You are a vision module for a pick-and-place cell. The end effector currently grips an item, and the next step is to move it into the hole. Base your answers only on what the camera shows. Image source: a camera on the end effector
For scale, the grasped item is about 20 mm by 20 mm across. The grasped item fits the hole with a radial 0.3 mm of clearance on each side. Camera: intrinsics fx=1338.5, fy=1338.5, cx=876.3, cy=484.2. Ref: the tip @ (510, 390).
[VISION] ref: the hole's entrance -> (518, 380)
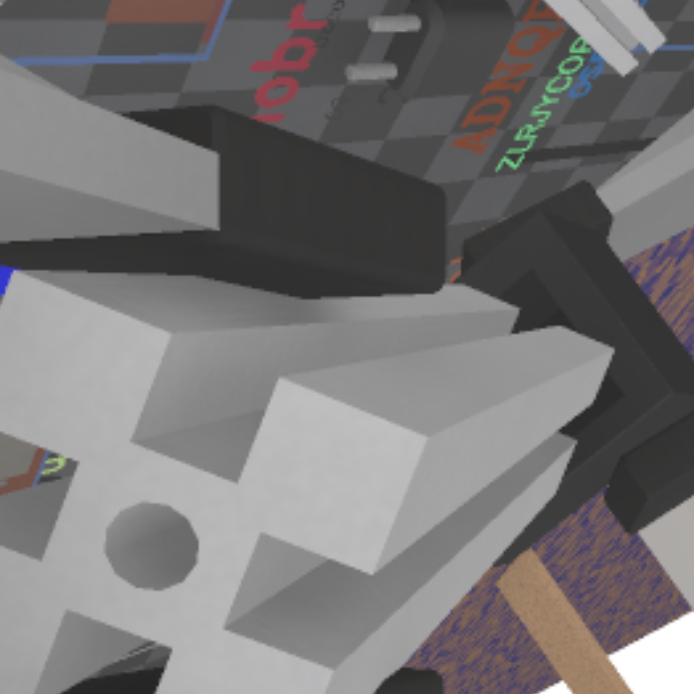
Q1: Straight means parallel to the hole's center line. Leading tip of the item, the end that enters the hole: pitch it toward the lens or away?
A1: Toward the lens
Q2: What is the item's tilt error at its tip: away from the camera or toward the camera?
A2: The tip is off by 16° away from the camera.
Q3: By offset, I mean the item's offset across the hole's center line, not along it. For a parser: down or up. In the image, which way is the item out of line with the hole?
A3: down
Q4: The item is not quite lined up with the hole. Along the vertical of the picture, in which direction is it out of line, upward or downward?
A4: Downward
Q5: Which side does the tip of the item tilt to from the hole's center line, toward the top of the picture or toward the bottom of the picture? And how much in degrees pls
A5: Up, 4°
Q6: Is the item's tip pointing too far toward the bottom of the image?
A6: No
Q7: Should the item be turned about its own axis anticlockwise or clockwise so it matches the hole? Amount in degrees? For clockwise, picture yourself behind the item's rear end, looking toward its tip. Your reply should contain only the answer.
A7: Clockwise, 29°
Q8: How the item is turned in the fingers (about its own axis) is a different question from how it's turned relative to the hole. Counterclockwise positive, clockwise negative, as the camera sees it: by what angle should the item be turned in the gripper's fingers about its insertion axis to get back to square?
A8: 23°
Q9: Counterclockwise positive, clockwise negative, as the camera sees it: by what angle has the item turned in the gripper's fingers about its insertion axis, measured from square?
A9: -23°
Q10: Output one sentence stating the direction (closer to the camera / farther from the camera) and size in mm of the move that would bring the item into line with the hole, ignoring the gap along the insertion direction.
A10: Move it 1.2 mm farther from the camera.
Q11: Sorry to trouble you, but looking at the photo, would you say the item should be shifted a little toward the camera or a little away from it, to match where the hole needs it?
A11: away
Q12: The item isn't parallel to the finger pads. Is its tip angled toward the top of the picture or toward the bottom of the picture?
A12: Up
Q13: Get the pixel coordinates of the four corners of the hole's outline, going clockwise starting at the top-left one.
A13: (414, 365), (531, 268), (624, 395), (505, 491)
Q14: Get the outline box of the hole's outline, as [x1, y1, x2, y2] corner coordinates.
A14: [414, 268, 624, 491]
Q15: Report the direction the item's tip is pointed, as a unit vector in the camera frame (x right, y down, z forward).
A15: [-0.11, -0.14, 0.98]
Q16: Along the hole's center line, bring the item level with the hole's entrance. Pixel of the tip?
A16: (526, 391)
